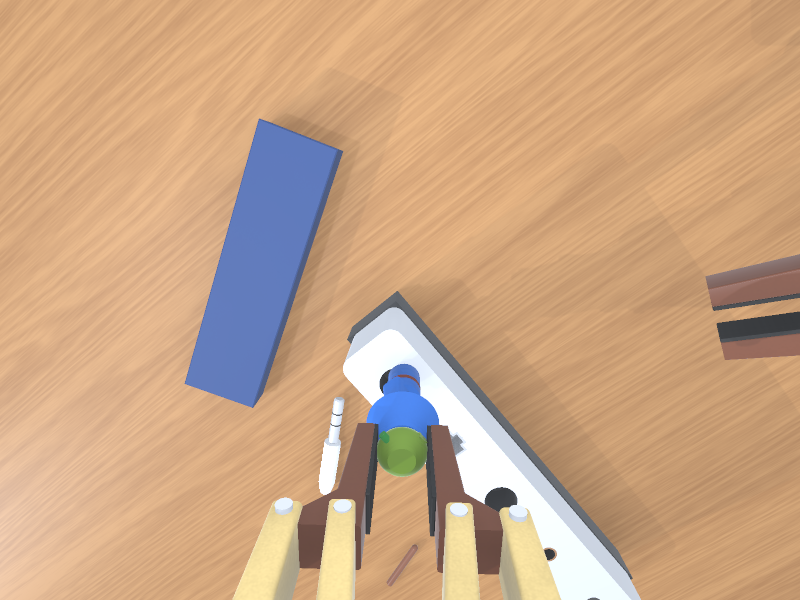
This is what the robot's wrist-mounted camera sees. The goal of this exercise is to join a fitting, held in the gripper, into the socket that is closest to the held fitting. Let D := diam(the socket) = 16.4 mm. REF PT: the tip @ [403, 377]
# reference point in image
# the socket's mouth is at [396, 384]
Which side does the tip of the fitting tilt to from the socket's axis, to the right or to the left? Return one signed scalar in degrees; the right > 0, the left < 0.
-1

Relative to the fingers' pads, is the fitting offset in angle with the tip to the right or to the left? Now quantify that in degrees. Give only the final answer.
0°

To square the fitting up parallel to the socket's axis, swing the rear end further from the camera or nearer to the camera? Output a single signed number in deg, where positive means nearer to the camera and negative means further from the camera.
1

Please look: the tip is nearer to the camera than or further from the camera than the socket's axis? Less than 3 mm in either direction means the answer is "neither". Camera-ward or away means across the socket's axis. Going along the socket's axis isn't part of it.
nearer

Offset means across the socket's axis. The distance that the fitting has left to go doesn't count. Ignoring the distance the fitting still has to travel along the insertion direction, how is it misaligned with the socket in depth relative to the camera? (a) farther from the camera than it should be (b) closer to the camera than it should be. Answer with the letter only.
b
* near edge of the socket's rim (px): [397, 368]
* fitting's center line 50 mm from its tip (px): [402, 437]
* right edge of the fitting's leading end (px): [418, 378]
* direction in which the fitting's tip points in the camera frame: [0.02, -0.27, 0.96]
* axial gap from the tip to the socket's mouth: 2.4 mm
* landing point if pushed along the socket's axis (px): [404, 375]
